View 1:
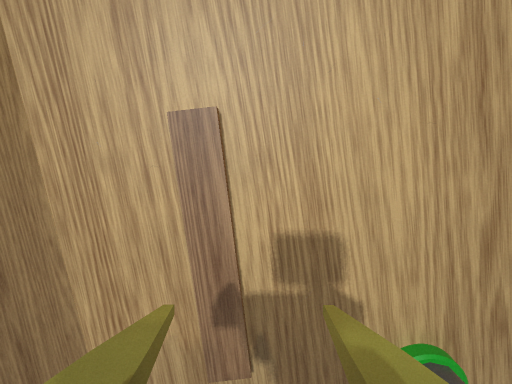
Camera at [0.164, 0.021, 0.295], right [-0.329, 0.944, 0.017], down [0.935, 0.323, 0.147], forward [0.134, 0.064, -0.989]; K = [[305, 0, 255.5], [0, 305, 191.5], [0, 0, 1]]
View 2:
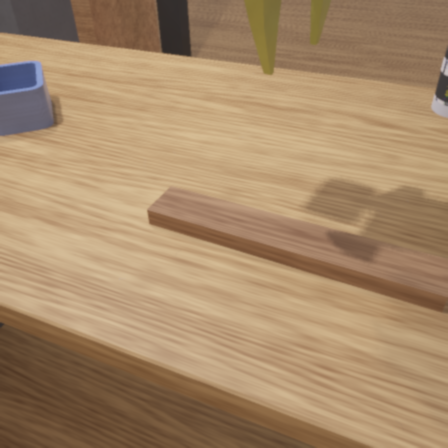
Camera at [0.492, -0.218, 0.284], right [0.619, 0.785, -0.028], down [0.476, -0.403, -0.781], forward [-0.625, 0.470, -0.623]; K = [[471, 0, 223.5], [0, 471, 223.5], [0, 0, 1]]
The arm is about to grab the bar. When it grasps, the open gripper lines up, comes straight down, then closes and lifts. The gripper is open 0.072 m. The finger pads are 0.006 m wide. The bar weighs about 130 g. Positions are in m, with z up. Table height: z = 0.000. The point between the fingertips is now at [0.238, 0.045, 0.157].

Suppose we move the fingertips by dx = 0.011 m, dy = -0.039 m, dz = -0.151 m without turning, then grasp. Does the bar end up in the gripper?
Yes.

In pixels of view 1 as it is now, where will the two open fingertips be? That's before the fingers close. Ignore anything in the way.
[171, 224] and [245, 225]

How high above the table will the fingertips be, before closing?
0.006 m
